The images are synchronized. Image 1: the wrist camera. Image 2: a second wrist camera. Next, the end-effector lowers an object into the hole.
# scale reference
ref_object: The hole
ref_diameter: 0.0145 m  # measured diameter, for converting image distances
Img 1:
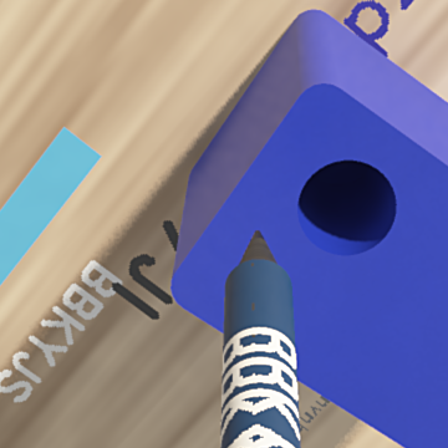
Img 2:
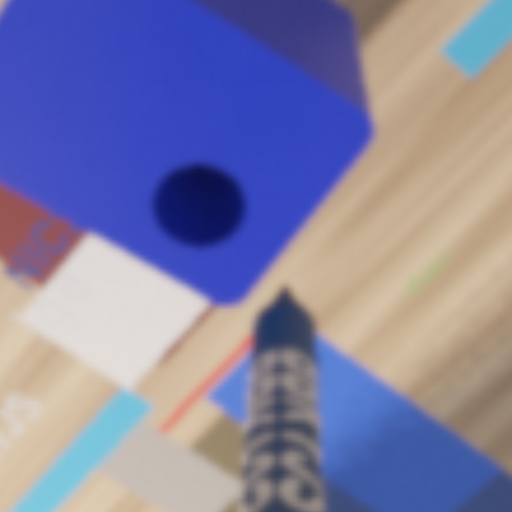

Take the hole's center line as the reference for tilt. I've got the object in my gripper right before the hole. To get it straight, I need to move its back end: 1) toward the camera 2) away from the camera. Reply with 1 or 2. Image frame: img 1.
1
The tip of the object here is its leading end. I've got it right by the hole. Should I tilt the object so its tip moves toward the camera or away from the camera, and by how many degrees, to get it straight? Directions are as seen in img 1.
Tip away from the camera, 8°
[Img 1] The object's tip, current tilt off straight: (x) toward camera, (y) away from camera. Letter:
x
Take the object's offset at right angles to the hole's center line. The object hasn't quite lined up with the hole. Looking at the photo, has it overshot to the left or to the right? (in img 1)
It has overshot to the left.
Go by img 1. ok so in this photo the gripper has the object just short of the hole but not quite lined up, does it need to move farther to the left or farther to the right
farther to the right
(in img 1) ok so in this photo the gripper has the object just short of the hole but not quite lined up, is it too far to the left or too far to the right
too far to the left
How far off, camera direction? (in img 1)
4 mm too close to the camera.
